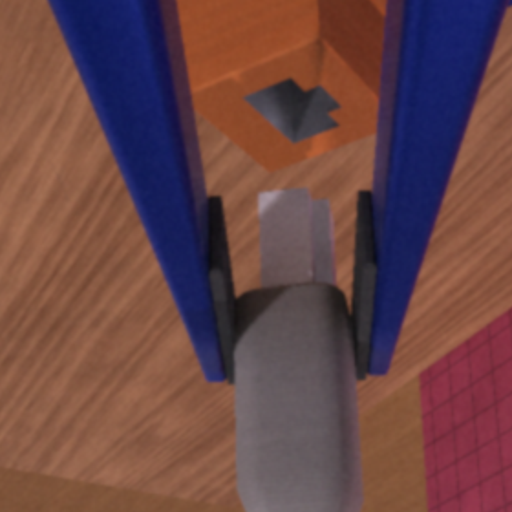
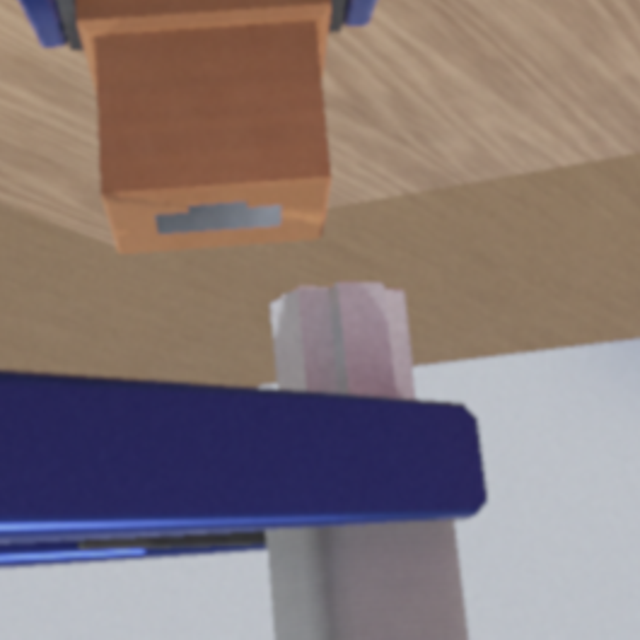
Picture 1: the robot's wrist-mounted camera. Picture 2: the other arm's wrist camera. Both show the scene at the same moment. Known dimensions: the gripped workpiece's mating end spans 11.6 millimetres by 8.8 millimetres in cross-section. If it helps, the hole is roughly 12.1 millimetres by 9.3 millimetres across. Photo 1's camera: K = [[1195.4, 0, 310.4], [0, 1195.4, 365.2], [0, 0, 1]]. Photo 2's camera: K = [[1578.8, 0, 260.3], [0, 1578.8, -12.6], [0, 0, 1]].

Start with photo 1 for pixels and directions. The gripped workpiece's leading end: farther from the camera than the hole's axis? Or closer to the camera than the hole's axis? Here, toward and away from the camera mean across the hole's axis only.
farther
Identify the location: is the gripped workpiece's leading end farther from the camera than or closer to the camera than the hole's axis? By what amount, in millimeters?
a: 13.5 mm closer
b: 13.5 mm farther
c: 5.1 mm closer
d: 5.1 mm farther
b
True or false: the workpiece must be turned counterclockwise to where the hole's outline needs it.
True
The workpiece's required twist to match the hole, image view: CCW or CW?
CCW
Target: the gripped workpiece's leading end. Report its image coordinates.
[290, 211]
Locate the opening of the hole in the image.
[292, 111]
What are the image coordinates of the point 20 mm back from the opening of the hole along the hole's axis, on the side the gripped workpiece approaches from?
[298, 249]
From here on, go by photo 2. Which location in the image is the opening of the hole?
[218, 220]
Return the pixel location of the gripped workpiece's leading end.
[336, 295]
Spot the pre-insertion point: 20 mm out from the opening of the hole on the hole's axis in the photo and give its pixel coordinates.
[233, 431]
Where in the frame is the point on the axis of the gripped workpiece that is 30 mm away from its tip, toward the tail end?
[368, 617]
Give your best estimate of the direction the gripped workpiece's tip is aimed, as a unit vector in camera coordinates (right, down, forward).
[-0.08, -0.91, 0.41]
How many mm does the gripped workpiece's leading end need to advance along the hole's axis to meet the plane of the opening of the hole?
6.4 mm
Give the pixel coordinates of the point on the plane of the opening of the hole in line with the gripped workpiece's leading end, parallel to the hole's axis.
[330, 232]
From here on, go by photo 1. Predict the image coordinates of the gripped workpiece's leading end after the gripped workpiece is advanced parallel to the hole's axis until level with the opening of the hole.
[288, 171]
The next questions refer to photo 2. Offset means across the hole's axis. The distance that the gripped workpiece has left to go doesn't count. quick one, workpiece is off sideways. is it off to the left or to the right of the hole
to the right
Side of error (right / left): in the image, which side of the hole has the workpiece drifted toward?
Right
